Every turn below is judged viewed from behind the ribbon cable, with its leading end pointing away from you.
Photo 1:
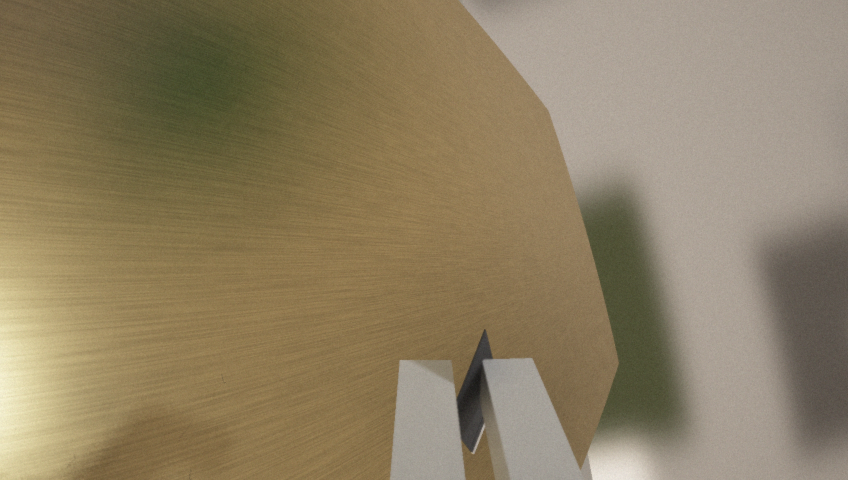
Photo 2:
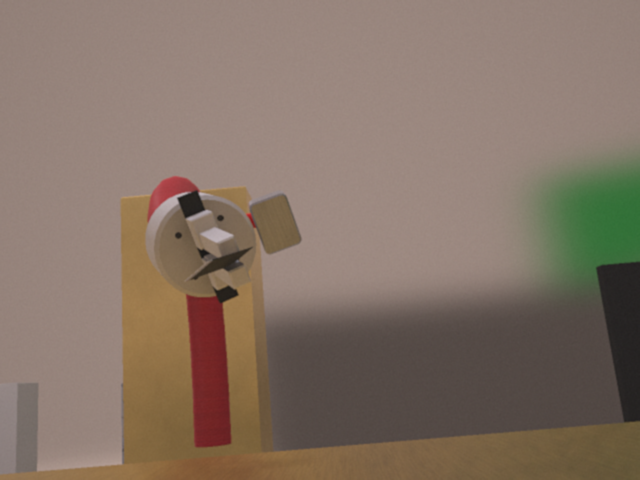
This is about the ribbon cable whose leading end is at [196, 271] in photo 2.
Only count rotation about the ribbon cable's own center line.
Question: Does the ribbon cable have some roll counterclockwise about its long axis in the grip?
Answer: no
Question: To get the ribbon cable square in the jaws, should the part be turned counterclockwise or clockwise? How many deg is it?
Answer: counterclockwise, 23°
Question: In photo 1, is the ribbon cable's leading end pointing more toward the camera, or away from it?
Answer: away
